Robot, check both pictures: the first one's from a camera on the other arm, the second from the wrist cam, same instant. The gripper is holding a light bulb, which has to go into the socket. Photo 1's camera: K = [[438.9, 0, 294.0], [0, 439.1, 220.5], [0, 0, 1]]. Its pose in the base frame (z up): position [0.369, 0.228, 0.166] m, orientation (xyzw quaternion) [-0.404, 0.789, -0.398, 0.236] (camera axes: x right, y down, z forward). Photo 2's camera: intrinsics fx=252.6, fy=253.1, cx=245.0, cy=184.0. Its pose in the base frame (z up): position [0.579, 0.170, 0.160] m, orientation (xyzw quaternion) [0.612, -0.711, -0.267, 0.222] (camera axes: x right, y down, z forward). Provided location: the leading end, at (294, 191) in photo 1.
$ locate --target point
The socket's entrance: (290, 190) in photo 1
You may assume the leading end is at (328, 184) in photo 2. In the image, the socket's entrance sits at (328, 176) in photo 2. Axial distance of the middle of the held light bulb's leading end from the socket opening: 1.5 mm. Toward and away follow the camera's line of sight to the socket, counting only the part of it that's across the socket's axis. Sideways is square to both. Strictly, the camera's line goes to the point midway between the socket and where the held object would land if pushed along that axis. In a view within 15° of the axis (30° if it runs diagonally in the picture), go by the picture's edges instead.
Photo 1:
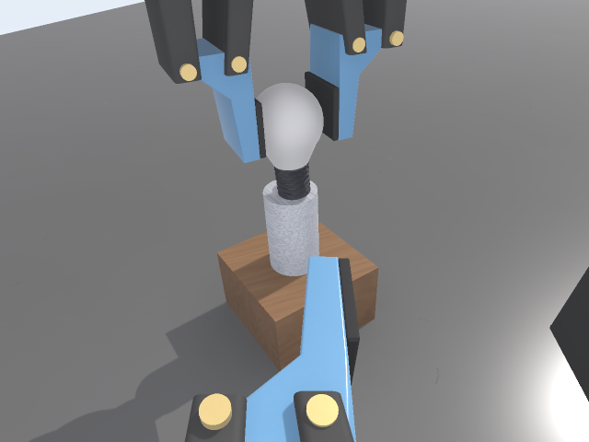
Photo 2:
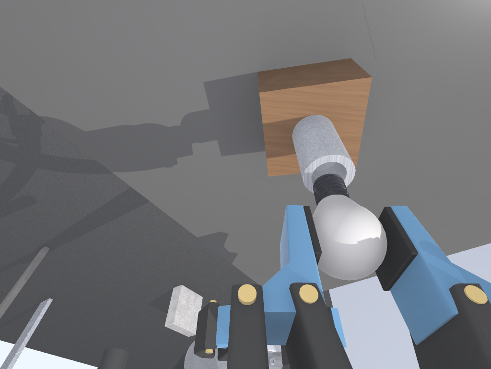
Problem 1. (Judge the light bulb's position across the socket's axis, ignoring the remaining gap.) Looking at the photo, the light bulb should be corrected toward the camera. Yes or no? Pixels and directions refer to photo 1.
No
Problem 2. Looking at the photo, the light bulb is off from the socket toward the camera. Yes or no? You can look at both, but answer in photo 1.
Yes
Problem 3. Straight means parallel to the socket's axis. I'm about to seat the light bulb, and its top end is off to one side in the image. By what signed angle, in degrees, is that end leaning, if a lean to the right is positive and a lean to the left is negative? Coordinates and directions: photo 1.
-2°
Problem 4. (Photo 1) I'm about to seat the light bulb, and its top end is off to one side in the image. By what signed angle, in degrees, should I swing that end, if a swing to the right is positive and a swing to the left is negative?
2°
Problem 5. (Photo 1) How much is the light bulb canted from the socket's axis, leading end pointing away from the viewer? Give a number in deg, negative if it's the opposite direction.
+1
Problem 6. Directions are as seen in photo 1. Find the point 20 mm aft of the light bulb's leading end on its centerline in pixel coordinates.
(289, 147)
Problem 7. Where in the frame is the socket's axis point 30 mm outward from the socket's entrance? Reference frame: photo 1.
(285, 122)
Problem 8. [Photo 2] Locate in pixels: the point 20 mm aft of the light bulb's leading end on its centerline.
(337, 217)
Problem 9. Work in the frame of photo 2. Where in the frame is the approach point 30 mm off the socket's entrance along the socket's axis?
(348, 228)
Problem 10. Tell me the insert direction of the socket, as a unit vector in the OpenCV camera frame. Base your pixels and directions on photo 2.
[0.01, -0.65, 0.76]
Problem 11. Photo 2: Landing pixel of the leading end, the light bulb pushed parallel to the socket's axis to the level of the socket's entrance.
(327, 182)
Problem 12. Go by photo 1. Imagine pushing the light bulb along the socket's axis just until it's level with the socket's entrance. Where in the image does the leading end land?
(294, 194)
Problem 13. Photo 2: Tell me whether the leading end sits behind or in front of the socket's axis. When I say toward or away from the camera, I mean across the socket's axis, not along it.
behind
